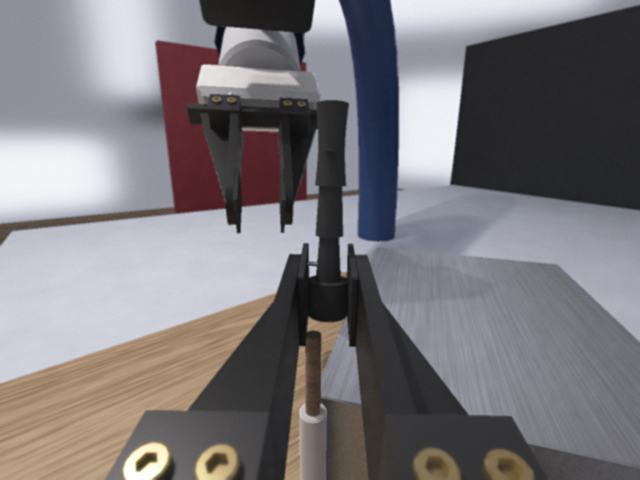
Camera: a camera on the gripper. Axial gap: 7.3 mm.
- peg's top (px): [313, 334]
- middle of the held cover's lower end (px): [327, 314]
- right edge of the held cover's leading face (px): [347, 315]
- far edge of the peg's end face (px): [313, 330]
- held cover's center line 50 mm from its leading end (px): [331, 153]
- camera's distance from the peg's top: 11.4 cm
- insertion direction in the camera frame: [-0.01, 0.96, 0.28]
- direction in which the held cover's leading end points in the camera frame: [-0.02, 0.99, 0.16]
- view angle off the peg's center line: 57.4 deg
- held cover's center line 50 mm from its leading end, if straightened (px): [329, 153]
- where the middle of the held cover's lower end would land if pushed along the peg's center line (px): [327, 334]
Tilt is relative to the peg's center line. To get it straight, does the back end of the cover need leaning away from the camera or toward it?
Toward the camera
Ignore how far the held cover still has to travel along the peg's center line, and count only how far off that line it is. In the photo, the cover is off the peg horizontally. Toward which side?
The right side
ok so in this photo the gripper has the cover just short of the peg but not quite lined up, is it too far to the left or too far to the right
too far to the right
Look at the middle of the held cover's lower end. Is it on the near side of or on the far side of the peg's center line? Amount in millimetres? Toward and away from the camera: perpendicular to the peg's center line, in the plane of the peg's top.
0 mm
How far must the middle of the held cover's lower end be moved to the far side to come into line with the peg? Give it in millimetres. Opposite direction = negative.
0
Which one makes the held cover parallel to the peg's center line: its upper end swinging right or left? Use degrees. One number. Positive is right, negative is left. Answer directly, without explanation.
-0.7
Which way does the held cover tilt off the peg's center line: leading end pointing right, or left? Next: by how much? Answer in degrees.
left, 0.7 deg
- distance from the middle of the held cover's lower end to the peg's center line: 4 mm
